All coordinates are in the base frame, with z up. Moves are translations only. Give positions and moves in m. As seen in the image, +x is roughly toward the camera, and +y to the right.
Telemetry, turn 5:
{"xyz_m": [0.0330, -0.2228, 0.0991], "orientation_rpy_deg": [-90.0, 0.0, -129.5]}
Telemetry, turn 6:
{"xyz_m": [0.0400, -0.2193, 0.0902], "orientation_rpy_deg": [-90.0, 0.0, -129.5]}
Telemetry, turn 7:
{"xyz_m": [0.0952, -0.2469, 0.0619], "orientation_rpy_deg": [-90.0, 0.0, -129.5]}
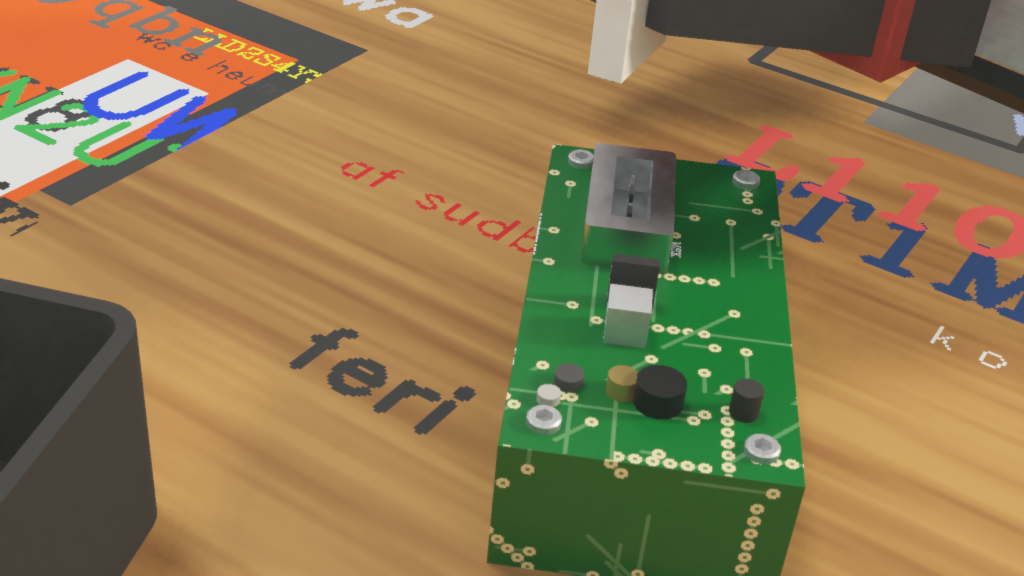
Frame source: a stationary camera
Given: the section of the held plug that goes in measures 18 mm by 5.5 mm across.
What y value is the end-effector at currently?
-0.2469

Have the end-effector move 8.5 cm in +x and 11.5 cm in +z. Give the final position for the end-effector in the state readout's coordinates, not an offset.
[0.1802, -0.2469, 0.1769]

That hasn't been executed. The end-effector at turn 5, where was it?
[0.0330, -0.2228, 0.0991]
